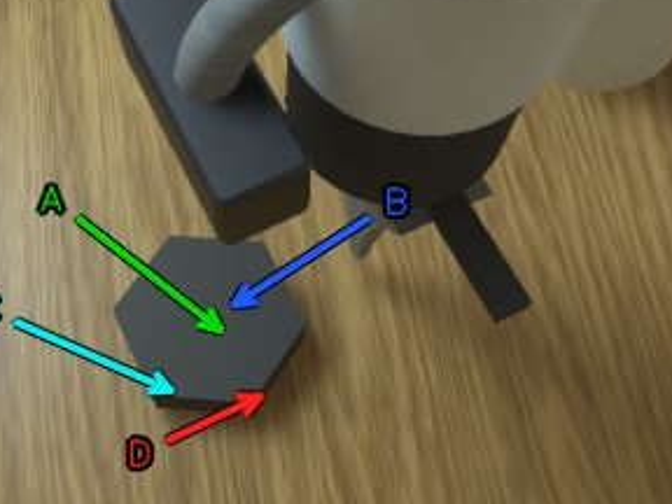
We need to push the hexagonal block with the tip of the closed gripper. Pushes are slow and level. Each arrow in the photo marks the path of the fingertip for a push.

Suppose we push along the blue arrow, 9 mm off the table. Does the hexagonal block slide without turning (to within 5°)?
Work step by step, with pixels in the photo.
The push goes from (367, 218) to (234, 304).
In the photo, it goes mostly left.
The center of mass is at (210, 324).
The push's line passes through the center of mass.
Pushing left, through the center of mass, slides it with almost no turn.
Answer: Yes.
